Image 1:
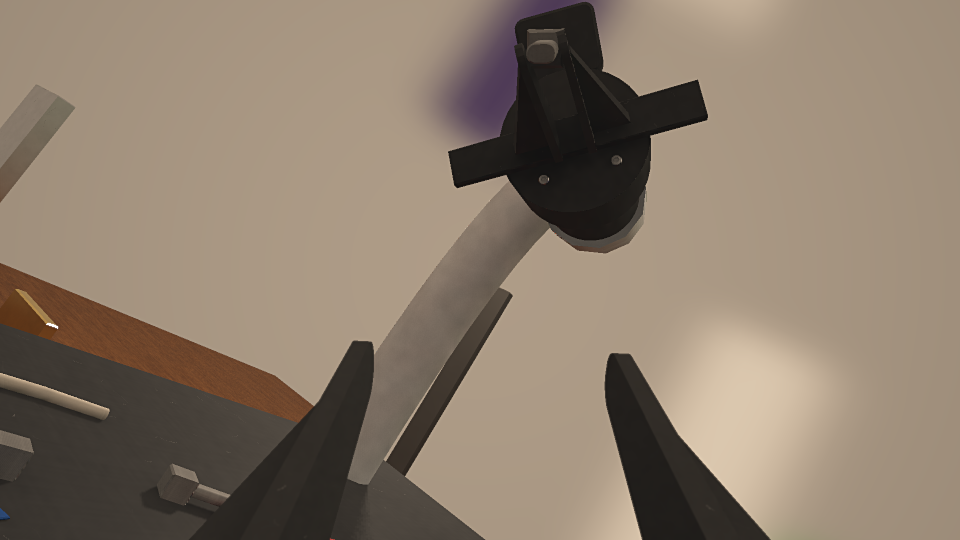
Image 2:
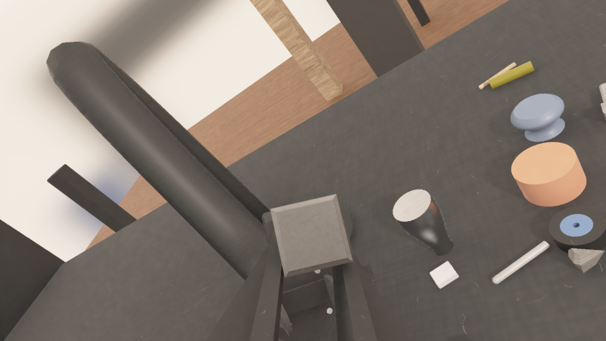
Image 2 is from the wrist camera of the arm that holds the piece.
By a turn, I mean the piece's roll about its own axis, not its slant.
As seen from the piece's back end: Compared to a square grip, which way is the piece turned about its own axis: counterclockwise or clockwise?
counterclockwise
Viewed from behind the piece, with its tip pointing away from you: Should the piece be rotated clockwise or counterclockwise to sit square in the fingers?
clockwise
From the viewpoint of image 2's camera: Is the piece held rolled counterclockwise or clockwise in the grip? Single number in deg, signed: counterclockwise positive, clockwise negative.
+16
